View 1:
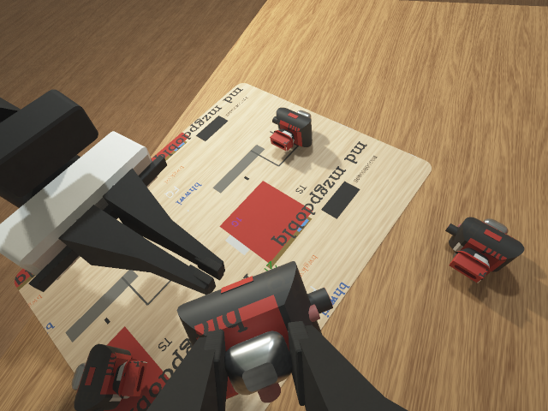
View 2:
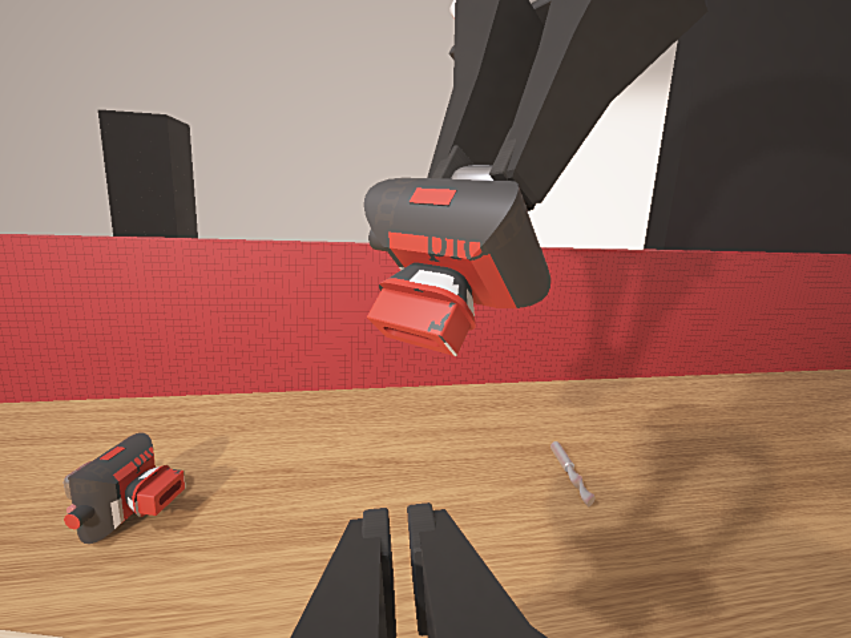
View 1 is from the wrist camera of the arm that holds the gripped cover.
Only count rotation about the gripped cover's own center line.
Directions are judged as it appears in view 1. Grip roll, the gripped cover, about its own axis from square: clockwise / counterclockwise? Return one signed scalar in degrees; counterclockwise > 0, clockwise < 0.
16
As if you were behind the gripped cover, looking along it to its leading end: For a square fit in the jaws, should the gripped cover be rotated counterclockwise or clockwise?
clockwise
